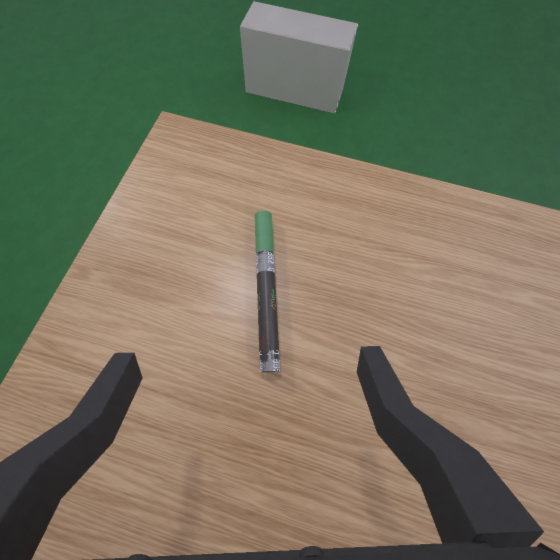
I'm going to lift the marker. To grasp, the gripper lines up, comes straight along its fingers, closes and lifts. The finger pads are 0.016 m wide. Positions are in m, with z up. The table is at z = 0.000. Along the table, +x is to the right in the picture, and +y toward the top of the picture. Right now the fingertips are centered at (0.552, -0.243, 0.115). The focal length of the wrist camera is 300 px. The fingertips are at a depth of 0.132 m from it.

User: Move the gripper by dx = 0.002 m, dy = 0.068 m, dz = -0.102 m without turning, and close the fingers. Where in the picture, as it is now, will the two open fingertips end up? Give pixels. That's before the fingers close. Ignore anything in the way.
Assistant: (205, 290) and (320, 288)

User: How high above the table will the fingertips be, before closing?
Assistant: 0.013 m

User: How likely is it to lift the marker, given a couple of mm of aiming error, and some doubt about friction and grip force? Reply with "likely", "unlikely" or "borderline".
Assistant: likely
